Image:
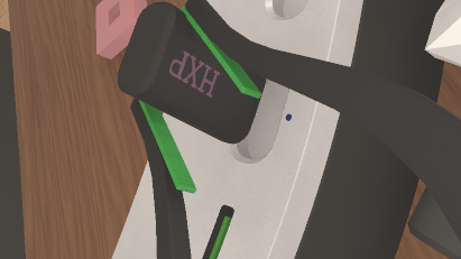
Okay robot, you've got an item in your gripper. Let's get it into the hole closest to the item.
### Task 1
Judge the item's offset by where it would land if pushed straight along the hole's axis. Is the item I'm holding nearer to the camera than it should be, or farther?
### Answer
It's farther than it should be.

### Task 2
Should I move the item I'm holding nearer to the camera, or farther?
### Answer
I should move it nearer.

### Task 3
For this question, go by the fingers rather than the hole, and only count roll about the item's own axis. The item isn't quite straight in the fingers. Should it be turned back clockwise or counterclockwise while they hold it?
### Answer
It should be turned back clockwise, 29 degrees.

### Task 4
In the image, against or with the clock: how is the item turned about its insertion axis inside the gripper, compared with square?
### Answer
against the clock

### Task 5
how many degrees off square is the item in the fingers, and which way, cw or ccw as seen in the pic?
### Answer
29° ccw

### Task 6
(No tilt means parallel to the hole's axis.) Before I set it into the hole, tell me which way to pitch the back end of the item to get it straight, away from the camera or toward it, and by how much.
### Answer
Away from the camera by 8°

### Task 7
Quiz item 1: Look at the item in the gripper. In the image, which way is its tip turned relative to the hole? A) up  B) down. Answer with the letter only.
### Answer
B

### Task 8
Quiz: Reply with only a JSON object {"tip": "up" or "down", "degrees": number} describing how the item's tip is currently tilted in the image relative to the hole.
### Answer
{"tip": "down", "degrees": 5}

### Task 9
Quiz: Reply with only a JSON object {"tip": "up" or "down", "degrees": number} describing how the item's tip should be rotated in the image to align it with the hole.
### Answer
{"tip": "up", "degrees": 5}
